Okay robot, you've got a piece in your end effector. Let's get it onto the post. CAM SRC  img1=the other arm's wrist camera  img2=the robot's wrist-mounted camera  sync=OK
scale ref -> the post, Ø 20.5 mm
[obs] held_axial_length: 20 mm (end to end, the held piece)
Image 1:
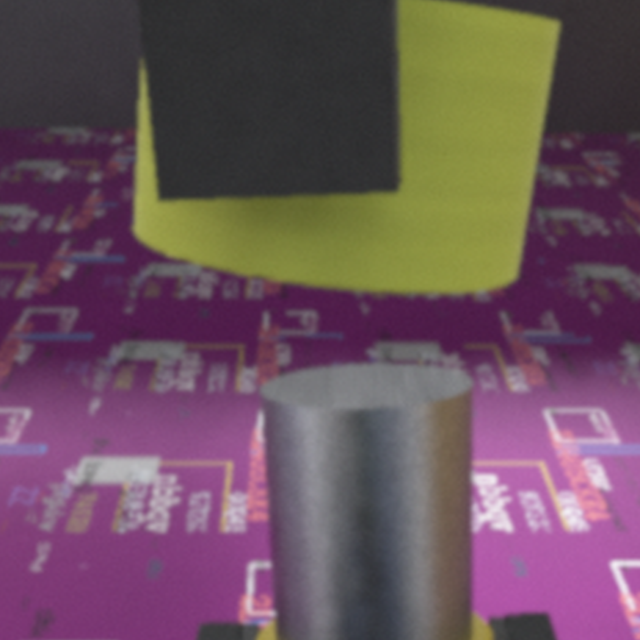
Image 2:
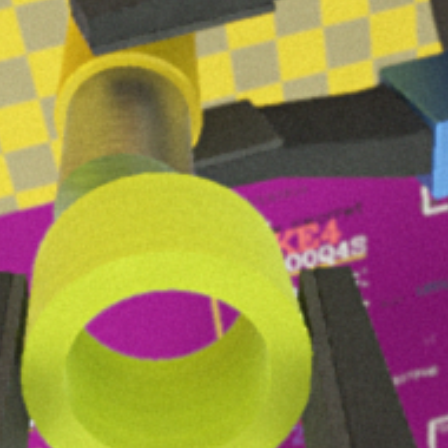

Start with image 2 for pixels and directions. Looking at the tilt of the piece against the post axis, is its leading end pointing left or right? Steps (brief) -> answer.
Leading end at (158, 286)
20 mm back along its center line: (167, 376)
If it were straight, that would be at (160, 397)
The difference has a component of 6.7 px right
At about 8.55 px/mm, that's 6.7 / 8.55 = 0.8 mm
Its tail end leans asin(0.8 / 20) = 2° that way, so its leading end points left
Answer: Left
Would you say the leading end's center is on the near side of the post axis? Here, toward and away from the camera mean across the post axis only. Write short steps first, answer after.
Image 2: leading end at (158, 286), post at (125, 213)
Image 1: leading end at (326, 251), post at (366, 384)
Let g be the gap along the axis, d the offset away from image 2's camera, and s the offset to the right in image 2
s ≈ 4.8 mm
In image 2 it looks 9.6 mm out along the axis: 0.59 g + 0.8 d - 0.02 s = 9.6
In image 1 it looks 11.8 mm out along the axis: 0.98 g + 0.03 d - 0.2 s = 11.8
Solving: g = 12.9 mm, d = 2.6 mm
Answer: No
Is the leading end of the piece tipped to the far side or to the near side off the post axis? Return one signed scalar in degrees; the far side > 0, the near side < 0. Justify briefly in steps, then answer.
Leading end at (158, 286)
20 mm back along its center line: (167, 376)
If it were straight, that would be at (160, 397)
The difference has a component of 19.3 px to the near side
At about 6.03 px/mm, that's 19.3 / 6.03 = 3.2 mm
Its tail end leans asin(3.2 / 20) = 9° that way, so its leading end points to the far side
Answer: 9
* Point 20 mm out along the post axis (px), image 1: (358, 164)
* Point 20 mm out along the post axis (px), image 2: (122, 307)
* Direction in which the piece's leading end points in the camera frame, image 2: [-0.03, -0.44, 0.90]
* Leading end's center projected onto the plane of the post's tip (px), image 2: (158, 227)
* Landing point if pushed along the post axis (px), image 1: (332, 395)
